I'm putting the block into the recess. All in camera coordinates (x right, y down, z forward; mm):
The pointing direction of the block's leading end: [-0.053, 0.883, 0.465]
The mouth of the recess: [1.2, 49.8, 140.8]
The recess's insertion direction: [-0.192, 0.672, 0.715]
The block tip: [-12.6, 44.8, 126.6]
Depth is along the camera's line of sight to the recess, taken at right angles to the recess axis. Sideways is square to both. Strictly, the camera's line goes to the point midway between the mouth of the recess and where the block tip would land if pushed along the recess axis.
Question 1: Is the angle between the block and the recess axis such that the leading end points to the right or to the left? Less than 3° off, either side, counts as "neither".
Right
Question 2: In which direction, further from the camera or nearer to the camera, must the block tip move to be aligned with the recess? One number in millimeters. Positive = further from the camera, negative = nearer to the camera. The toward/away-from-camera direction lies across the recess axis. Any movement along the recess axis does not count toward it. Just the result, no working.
11
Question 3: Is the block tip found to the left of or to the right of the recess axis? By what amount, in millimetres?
13 mm left
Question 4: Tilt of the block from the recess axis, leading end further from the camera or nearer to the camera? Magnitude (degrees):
15.9° nearer
